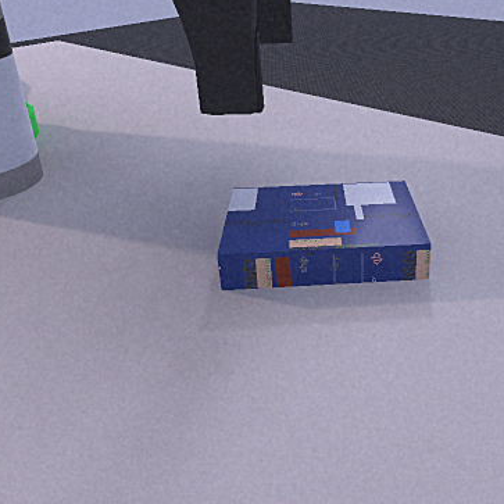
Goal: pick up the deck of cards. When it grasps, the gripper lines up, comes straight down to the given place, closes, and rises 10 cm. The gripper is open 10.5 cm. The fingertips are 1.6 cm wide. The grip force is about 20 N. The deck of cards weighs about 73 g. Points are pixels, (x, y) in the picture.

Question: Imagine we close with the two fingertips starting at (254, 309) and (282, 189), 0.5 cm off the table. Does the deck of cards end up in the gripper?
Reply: Yes.
